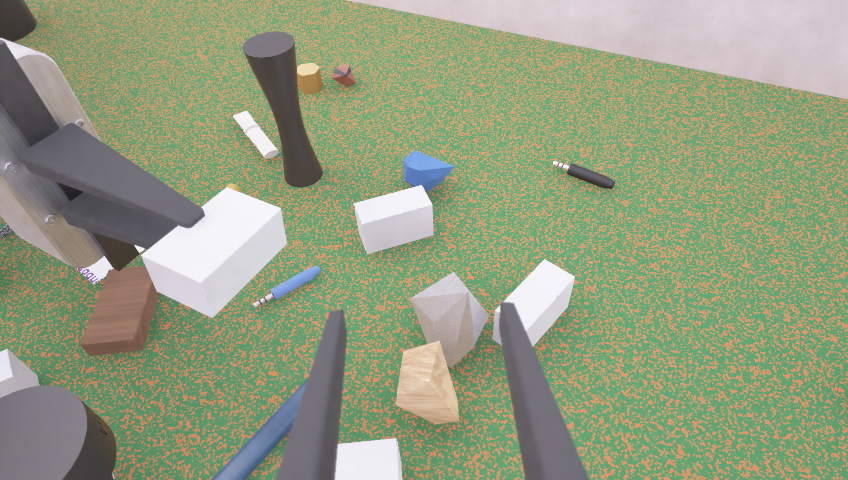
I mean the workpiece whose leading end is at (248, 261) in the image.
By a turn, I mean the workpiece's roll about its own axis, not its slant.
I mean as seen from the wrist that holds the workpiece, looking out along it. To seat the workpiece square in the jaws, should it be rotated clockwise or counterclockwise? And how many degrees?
Clockwise, 5.7 degrees
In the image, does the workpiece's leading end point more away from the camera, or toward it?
Toward
